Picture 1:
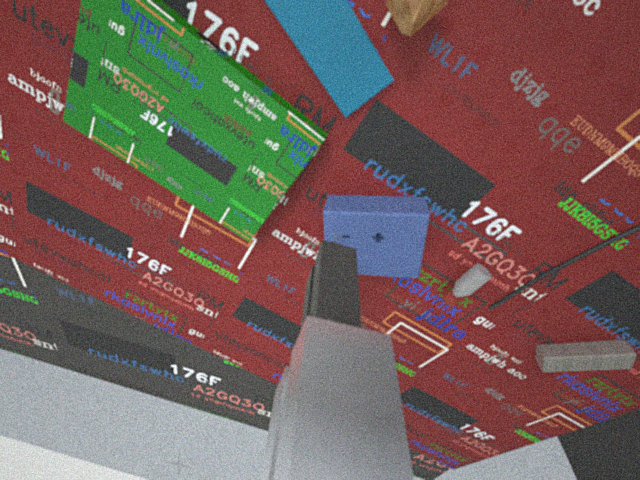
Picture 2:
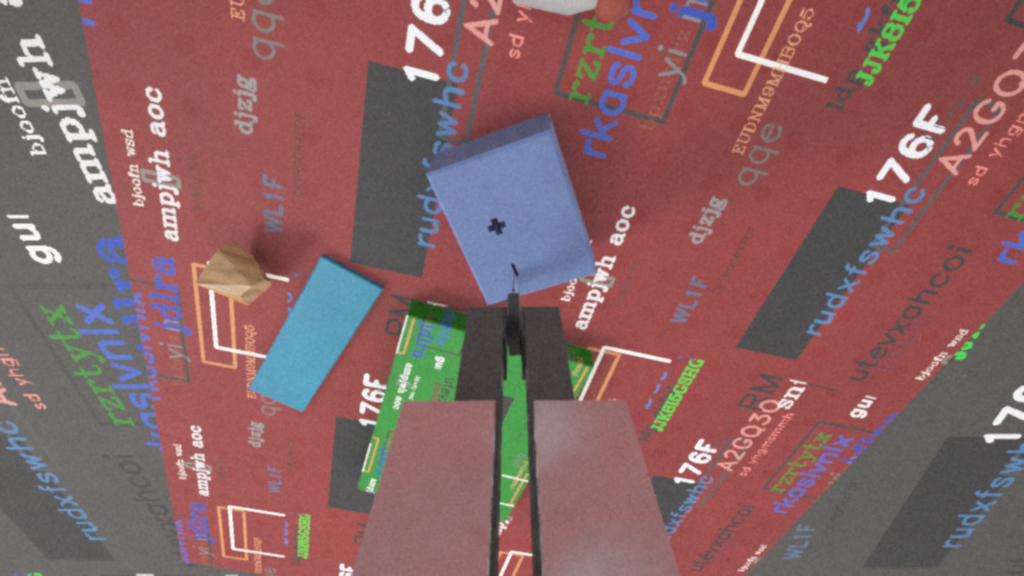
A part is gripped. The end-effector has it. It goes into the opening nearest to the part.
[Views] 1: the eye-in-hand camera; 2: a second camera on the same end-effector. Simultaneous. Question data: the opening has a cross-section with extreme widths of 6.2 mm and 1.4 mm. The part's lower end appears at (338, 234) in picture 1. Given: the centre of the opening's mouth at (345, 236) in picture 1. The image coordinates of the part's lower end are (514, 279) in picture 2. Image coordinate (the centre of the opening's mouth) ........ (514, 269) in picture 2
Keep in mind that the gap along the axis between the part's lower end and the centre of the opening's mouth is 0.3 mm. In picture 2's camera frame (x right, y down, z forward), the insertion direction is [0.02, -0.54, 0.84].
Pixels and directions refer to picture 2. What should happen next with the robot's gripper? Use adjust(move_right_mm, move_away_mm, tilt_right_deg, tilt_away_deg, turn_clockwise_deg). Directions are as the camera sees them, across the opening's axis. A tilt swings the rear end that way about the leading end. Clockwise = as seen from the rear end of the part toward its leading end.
adjust(0.0, -4.3, -1, -4, -15)
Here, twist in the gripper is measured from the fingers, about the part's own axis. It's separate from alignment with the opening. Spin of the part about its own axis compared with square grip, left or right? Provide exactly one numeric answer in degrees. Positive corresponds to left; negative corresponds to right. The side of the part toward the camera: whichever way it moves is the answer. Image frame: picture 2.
5
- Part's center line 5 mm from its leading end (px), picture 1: (336, 238)
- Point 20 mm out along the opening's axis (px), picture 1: (341, 256)
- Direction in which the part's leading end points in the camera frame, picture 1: [0.22, -0.54, 0.81]
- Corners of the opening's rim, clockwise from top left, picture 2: (510, 263), (513, 262), (519, 275), (515, 276)
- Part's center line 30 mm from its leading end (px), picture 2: (514, 329)
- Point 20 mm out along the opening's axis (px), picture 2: (513, 298)
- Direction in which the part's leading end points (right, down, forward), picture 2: [0.01, -0.60, 0.80]
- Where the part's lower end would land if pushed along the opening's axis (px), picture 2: (514, 279)
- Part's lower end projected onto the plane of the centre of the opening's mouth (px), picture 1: (338, 234)
